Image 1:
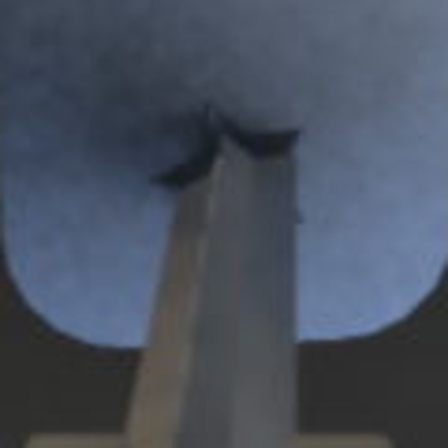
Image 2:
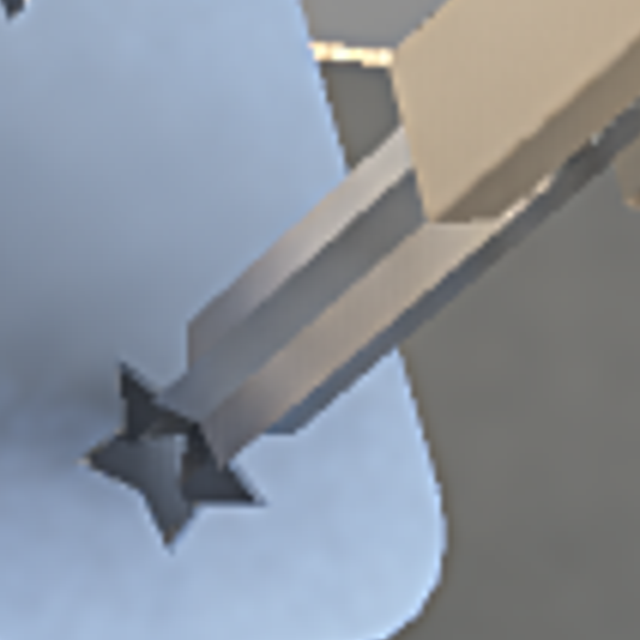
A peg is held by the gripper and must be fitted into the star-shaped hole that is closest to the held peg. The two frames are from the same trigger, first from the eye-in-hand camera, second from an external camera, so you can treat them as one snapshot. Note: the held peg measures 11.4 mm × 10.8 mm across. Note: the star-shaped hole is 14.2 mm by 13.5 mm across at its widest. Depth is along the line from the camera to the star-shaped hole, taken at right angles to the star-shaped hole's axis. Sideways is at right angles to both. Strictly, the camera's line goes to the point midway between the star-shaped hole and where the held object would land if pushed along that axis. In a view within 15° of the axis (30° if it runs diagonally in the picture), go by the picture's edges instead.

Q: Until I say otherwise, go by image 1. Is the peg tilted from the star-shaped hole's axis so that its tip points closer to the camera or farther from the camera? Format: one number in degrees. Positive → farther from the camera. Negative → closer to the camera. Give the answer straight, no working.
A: -2
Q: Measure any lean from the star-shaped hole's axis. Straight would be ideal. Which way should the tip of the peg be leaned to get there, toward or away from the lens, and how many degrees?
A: Away from the lens, 2°
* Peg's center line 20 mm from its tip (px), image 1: (234, 281)
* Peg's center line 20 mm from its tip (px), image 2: (337, 295)
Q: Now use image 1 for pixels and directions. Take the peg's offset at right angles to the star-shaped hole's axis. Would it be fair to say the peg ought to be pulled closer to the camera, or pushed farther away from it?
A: pushed
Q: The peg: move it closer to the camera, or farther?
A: Farther
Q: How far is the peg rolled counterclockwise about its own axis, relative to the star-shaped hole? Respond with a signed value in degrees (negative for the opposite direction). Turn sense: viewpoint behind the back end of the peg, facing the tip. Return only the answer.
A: -1
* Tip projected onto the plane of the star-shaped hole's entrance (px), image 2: (175, 439)
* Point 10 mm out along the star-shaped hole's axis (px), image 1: (239, 210)
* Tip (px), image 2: (226, 394)
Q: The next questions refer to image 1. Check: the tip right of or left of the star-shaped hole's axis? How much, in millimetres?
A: 0.6 mm right
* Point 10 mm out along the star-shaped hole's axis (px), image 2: (235, 399)
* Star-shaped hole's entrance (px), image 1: (235, 178)
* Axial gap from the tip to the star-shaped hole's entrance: 8.2 mm
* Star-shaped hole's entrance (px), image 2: (174, 453)
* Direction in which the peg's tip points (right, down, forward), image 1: [0.00, -0.18, 0.98]
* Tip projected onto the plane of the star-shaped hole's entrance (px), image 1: (240, 166)
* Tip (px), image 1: (243, 192)
